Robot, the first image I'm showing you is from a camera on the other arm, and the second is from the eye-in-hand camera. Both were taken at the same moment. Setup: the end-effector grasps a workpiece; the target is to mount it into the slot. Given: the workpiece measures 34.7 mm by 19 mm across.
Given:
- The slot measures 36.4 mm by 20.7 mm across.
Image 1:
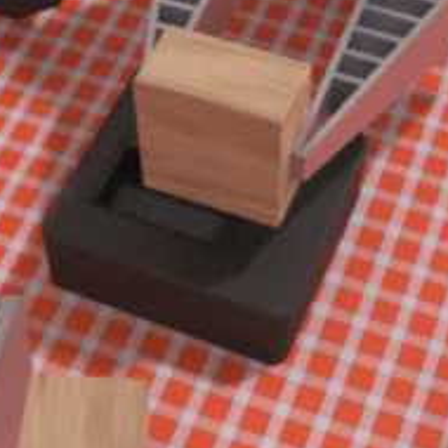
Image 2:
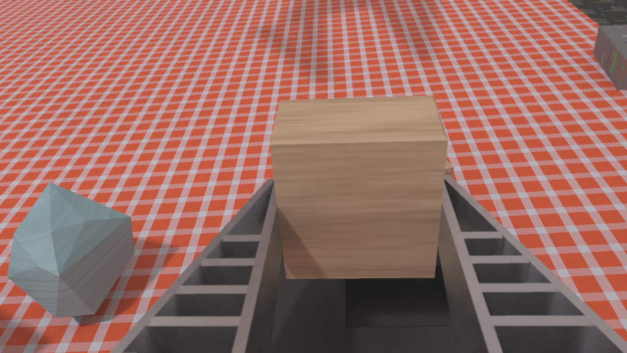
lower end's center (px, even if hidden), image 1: (225, 178)
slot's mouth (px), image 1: (174, 190)
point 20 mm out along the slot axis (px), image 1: (173, 141)
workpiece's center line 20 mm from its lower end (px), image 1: (224, 125)
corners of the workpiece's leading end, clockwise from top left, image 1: (177, 133), (302, 172), (276, 226), (147, 185)
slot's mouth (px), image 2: (414, 288)
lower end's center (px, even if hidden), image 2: (358, 252)
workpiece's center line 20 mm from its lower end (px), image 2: (357, 187)
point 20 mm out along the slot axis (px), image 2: (416, 229)
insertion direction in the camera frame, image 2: [0.09, 0.82, 0.56]
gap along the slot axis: 12.8 mm
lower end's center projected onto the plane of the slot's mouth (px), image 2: (360, 288)
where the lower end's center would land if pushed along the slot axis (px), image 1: (224, 209)
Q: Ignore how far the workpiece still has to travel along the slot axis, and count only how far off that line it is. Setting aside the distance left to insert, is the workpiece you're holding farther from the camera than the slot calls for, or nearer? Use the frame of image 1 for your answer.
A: Nearer
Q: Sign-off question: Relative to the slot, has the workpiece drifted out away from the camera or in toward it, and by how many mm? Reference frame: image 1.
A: In toward the camera, 6.1 mm
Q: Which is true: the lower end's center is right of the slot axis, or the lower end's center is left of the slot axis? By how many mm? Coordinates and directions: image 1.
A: 12.6 mm right
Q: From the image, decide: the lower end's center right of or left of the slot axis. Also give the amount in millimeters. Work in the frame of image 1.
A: 12.6 mm right
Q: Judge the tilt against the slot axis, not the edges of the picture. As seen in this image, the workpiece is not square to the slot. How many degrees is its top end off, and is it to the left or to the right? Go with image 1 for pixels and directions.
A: 1.6 degrees, to the left
